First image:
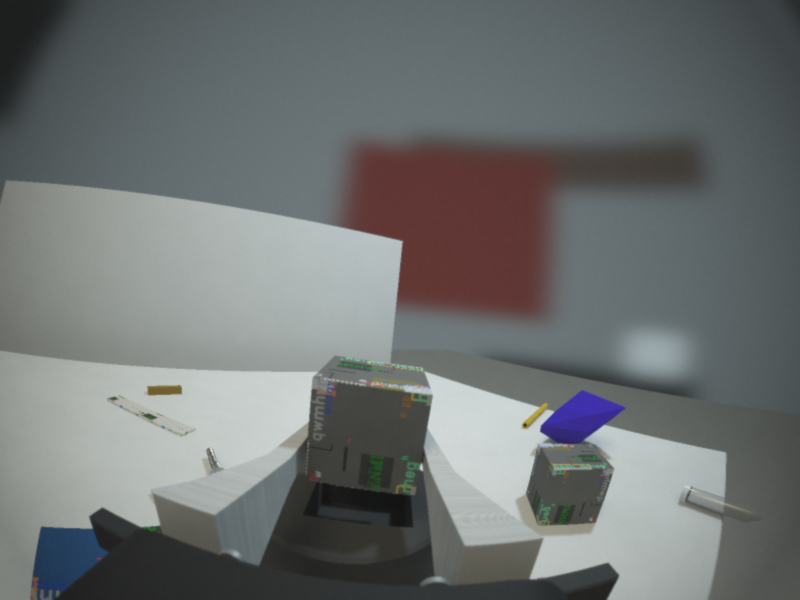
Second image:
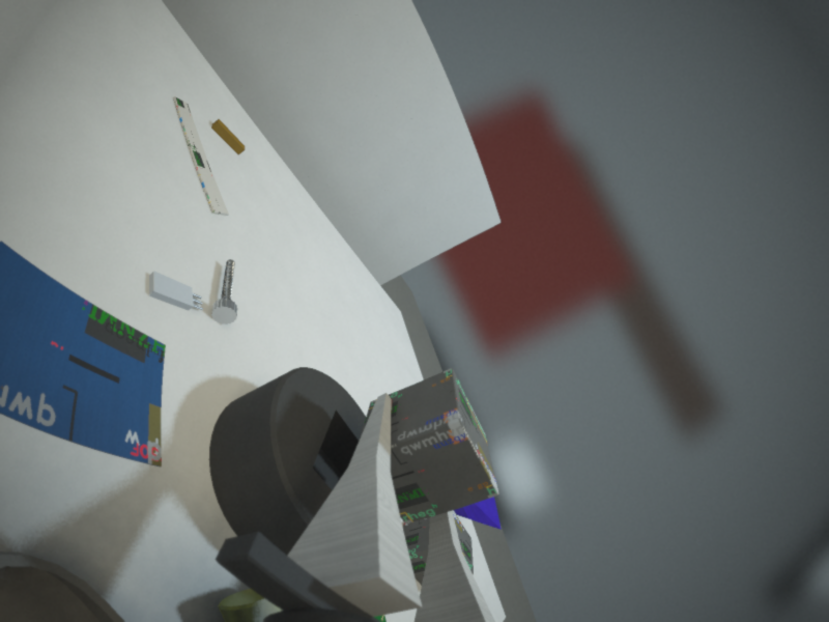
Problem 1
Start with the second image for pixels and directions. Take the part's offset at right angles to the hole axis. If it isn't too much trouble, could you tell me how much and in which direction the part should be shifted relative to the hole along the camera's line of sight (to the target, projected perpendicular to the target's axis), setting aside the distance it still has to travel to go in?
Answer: 2.5 mm away from the camera
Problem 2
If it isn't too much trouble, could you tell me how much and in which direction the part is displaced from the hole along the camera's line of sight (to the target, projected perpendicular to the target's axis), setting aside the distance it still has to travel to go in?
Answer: 2.5 mm toward the camera
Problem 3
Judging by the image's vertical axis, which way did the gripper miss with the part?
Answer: Down
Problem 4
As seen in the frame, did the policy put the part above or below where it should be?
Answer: Below
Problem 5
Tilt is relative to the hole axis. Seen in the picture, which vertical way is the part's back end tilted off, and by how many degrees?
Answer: Down, 3°
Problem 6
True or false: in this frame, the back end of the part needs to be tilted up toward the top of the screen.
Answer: True
